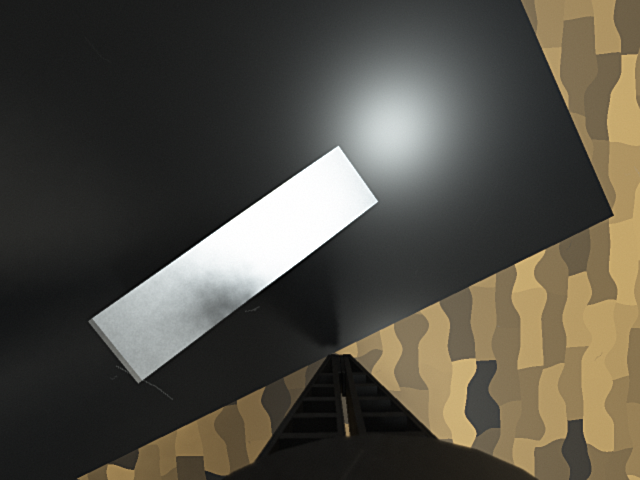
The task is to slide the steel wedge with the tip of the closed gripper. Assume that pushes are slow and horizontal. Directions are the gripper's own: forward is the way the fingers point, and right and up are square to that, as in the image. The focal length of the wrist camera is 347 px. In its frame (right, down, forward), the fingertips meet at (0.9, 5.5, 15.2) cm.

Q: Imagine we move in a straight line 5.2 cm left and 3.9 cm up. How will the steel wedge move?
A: It slides along with almost no turn.
